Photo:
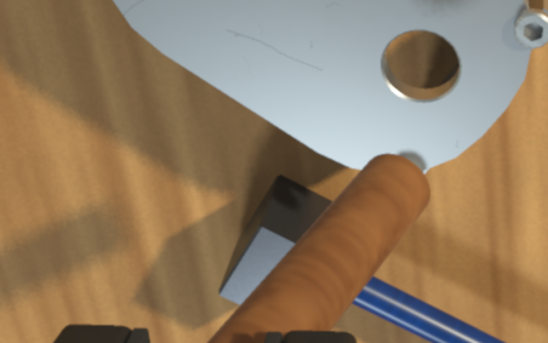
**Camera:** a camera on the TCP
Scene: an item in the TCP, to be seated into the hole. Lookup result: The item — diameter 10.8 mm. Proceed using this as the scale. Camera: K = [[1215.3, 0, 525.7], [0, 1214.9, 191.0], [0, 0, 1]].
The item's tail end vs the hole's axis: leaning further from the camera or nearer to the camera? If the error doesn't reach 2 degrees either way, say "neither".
further
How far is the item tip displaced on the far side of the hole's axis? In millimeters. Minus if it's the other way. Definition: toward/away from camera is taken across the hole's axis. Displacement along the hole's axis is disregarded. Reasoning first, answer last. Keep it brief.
Leading end at [397, 185], hole at [421, 66]
Gap along the axis ≈ 22.1 mm
Pushed straight in, it lands at [411, 113]
Its miss has a component of 47.7 px further from the camera
Scale that way ≈ 5.51 px/mm
Offset = 47.7 / 5.51 = 8.7 mm
Final answer: 8.7
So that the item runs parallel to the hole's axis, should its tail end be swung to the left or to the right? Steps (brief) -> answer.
Leading end at [397, 185]
30 mm back along its center line: [296, 306]
If it were straight, that would be at [372, 310]
The difference has a component of 76.4 px to the left
At about 7.95 px/mm, that's 76.4 / 7.95 = 9.6 mm
Its tail end leans asin(9.6 / 30) = 19° that way, so its leading end points to the right
Final answer: right
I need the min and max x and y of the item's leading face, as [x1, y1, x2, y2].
[364, 153, 430, 216]
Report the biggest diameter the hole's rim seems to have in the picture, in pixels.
77
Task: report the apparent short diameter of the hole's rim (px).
68
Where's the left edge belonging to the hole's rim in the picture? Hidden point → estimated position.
[383, 59]
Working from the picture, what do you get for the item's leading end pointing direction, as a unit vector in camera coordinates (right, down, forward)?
[0.35, -0.52, 0.78]
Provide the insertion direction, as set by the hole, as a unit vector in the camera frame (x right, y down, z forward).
[0.01, -0.53, 0.85]
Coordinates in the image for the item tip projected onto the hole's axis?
[407, 135]
